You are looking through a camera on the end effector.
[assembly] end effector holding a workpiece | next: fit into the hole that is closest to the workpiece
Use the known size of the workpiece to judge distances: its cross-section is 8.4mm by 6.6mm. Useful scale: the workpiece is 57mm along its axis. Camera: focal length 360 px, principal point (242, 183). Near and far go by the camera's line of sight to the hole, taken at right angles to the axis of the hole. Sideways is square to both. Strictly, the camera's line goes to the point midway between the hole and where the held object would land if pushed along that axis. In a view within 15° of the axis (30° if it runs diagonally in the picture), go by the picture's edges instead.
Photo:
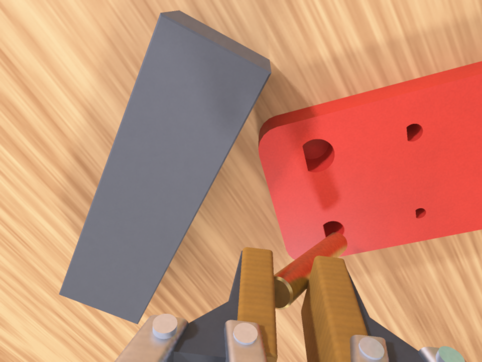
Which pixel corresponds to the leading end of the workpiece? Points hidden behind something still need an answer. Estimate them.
(336, 242)
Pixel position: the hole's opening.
(332, 231)
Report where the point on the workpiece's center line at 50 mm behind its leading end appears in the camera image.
(287, 284)
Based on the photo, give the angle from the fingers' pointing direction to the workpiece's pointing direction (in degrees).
34°
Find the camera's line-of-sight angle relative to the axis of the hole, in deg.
36°
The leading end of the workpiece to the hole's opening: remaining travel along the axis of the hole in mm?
10.1 mm
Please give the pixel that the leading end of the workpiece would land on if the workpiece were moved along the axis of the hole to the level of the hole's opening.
(332, 228)
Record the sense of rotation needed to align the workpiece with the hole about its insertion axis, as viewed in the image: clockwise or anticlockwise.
anticlockwise
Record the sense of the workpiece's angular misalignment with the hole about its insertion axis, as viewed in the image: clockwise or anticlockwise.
clockwise
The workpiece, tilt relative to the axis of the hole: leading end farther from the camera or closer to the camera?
farther
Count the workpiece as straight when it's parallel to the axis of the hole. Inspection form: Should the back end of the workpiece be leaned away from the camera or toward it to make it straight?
The back end should be leaned 29° away from the camera.
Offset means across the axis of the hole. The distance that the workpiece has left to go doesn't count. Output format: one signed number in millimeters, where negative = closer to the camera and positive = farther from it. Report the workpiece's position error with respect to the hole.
-1.5
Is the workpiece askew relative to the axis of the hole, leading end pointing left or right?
right
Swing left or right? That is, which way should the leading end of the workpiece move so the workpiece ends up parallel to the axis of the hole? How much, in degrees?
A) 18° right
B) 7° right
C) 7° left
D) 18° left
D
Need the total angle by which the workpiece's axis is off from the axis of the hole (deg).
34°
